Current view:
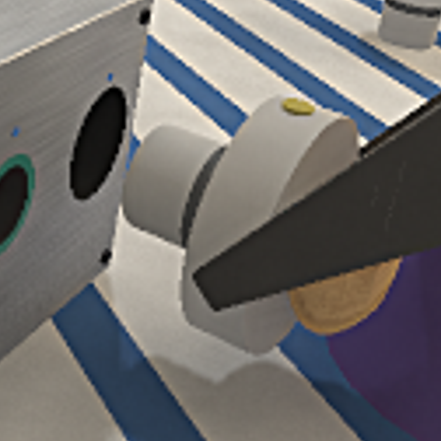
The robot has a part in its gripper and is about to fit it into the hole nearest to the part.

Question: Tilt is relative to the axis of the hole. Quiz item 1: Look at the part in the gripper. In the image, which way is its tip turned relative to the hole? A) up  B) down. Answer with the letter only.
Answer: A
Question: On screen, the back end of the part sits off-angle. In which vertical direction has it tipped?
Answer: Down
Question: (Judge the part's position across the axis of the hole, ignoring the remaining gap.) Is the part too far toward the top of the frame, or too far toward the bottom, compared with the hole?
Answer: Too far toward the bottom
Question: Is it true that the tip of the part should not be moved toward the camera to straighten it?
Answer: No
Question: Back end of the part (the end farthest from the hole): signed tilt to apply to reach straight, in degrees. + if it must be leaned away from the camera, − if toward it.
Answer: 5°
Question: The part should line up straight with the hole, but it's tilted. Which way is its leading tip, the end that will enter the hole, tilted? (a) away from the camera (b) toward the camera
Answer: a
